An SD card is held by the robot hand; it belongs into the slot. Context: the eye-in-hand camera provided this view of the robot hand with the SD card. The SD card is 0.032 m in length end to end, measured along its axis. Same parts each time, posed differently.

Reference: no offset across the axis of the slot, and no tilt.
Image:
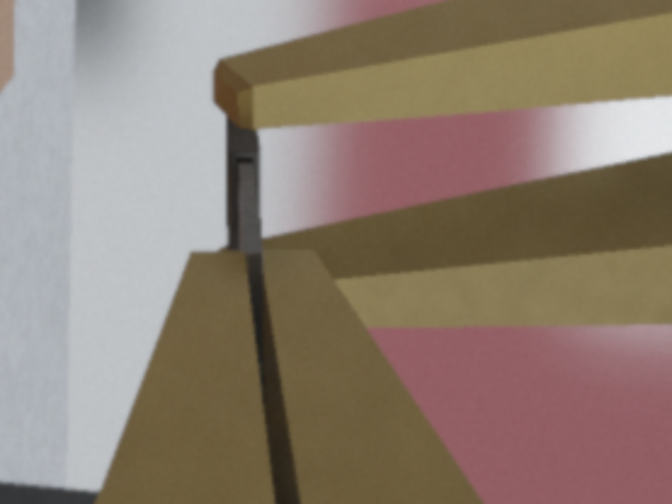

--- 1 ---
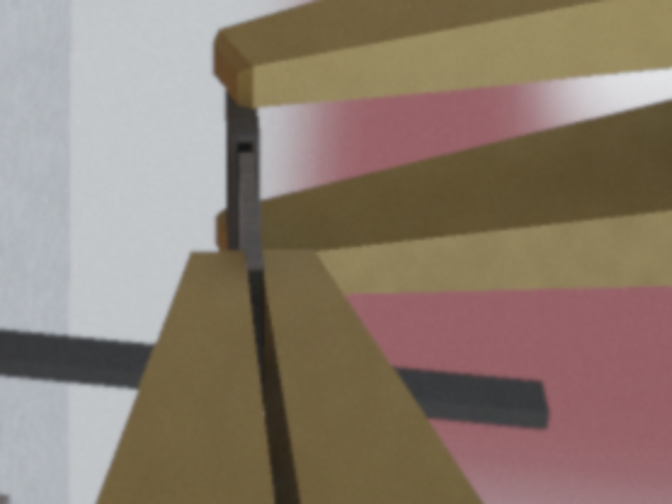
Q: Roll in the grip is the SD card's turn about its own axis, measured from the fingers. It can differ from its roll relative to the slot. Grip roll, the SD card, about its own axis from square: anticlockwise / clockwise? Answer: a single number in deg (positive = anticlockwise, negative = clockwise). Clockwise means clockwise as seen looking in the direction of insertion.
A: 0.0

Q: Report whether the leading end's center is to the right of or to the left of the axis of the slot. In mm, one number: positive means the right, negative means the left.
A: 0.0

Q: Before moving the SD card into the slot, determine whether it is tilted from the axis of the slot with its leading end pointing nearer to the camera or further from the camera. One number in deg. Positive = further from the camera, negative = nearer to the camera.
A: +0.1

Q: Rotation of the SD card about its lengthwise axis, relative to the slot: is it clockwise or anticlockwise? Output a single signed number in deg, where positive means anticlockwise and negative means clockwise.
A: 0.0
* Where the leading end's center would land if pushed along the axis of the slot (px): [244, 213]
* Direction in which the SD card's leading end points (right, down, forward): [-0.02, -0.33, 0.94]

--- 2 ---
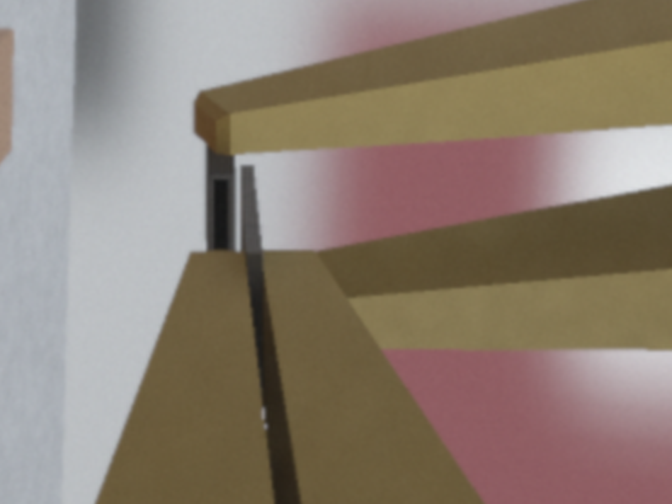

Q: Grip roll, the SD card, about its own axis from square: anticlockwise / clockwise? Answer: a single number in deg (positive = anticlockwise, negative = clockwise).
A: 0.0

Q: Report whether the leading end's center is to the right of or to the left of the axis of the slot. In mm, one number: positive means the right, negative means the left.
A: +4.2

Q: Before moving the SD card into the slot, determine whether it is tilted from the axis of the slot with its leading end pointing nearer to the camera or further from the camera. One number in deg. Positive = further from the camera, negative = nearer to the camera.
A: -2.7

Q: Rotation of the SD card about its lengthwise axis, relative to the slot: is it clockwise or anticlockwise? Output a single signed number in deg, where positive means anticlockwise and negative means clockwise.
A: +0.3
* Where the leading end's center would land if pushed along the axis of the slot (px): [244, 214]
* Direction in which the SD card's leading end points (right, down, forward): [-0.01, -0.21, 0.98]

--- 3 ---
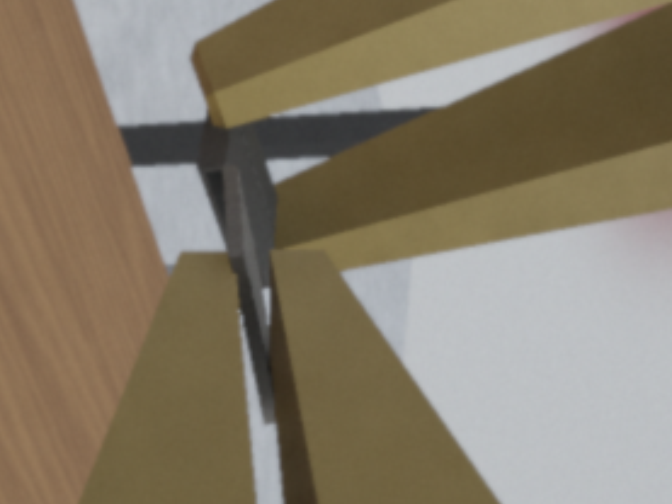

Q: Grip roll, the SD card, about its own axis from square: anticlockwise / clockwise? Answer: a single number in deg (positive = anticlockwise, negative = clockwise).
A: +10.6

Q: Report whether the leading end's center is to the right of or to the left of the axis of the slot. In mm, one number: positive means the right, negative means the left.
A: +1.8

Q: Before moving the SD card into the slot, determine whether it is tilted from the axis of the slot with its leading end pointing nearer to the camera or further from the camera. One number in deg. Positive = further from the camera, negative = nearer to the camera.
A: +18.5

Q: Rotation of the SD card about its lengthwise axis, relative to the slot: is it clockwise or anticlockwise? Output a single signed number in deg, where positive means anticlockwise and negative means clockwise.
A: -4.1
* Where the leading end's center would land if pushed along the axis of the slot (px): [249, 201]
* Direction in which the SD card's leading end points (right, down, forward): [-0.02, -0.22, 0.97]

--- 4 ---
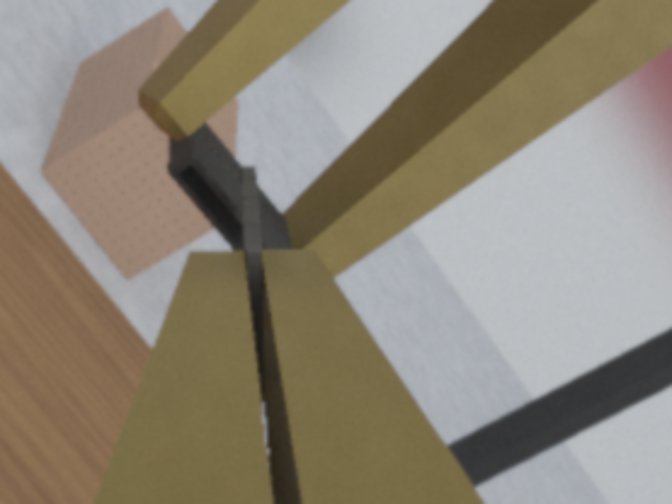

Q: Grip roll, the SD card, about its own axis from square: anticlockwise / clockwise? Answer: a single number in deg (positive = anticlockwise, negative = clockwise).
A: 0.0

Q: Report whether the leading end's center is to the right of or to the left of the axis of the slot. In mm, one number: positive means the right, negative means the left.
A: +2.1

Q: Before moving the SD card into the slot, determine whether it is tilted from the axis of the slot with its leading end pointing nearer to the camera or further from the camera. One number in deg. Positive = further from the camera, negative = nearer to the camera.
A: +2.2

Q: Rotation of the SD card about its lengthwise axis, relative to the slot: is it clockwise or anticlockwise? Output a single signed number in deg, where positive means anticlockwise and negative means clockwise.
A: -37.3
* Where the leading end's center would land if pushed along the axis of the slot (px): [248, 233]
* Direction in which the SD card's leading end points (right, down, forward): [0.00, -0.20, 0.98]

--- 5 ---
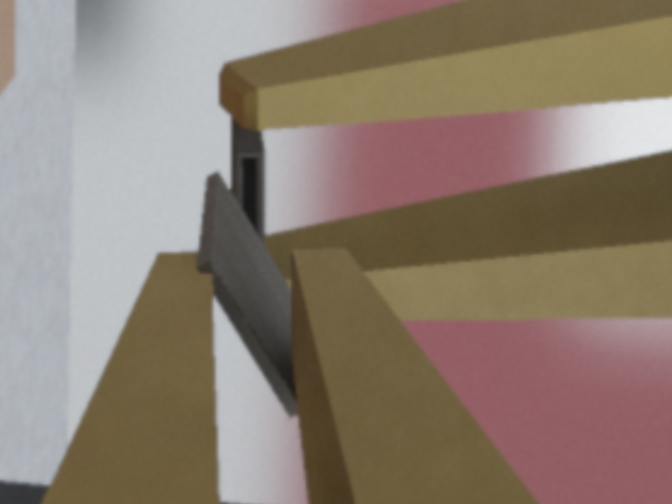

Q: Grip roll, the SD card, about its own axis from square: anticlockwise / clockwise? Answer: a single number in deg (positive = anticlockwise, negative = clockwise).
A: +29.4

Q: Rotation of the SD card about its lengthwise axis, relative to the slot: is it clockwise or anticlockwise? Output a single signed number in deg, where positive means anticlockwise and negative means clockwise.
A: +29.4
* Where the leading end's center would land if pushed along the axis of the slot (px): [249, 212]
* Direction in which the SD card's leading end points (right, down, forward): [0.03, -0.23, 0.97]

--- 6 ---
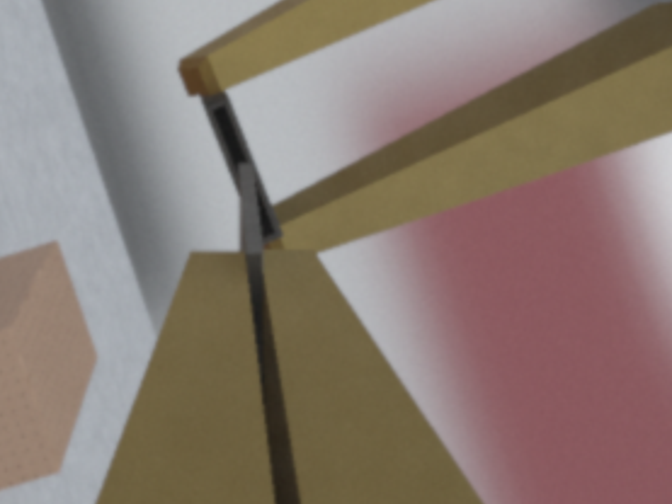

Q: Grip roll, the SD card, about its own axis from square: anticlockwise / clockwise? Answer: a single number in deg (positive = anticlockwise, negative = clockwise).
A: 0.0

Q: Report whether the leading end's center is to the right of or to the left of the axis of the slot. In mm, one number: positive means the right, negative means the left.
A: -2.0

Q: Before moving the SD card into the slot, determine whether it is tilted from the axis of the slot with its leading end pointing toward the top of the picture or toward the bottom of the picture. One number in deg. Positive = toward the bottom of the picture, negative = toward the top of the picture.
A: -11.3

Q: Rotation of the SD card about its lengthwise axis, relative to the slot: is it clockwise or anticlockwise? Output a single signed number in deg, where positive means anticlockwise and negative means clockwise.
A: -20.5
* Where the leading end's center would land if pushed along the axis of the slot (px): [232, 199]
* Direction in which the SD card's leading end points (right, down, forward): [-0.02, -0.22, 0.97]

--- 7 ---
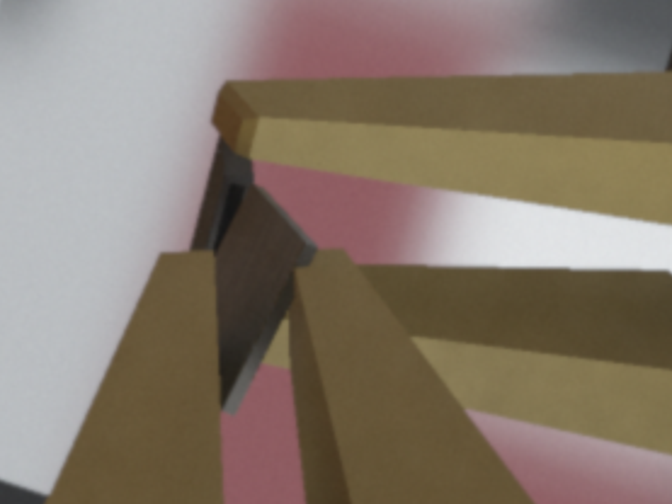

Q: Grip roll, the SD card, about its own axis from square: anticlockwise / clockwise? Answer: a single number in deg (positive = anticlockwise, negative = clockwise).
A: -27.6

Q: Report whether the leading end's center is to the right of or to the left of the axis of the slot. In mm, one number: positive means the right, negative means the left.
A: +0.5

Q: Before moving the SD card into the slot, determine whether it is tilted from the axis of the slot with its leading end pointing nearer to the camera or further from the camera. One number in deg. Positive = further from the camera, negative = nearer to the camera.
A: +7.0

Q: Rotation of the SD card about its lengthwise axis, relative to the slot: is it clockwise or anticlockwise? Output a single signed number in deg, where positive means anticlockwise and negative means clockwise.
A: -13.8
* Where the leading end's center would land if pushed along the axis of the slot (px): [221, 245]
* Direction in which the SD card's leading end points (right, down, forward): [-0.19, -0.09, 0.98]
